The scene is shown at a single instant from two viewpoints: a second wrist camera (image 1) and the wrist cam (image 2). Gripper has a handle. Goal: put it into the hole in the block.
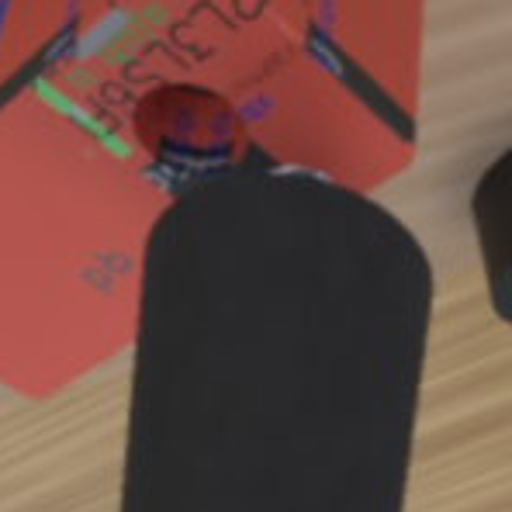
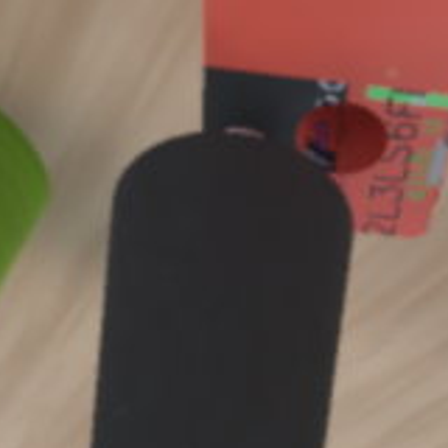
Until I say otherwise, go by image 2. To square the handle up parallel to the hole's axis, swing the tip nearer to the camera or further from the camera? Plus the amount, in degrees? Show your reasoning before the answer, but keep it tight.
Tip at (241, 157)
30 mm back along its center line: (220, 349)
If it were straight, that would be at (220, 349)
The difference has a component of 0.0 px nearer to the camera
At about 5.37 px/mm, that's 0.0 / 5.37 = 0.0 mm
Its back end leans asin(0.0 / 30) = 0° that way
Answer: 0 deg
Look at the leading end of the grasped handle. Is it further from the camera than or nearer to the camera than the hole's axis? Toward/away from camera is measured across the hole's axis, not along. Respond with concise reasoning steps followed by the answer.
Image 2: tip at (241, 157), hole at (342, 139)
Image 1: tip at (299, 199), hole at (190, 130)
Let g be the gap along the axis, d the offset away from image 2's camera, and s the offset to the right in image 2
s ≈ -12.4 mm
In image 2 it looks 2.8 mm out along the axis: 0.67 g + 0.74 d + 0.05 s = 2.8
In image 1 it looks 4.0 mm out along the axis: 0.68 g - 0.62 d - 0.39 s = 4.0
Solving: g = 1.6 mm, d = 3.1 mm
Answer: Further
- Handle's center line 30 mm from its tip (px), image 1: (271, 434)
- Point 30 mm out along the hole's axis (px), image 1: (148, 367)
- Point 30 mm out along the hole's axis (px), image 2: (332, 332)
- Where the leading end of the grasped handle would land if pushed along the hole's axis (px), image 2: (242, 148)
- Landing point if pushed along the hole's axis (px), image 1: (300, 188)
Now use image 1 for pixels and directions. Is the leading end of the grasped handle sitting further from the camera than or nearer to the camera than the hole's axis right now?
Further
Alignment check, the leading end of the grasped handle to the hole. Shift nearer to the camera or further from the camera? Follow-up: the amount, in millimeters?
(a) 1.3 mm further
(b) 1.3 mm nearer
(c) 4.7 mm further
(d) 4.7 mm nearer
d
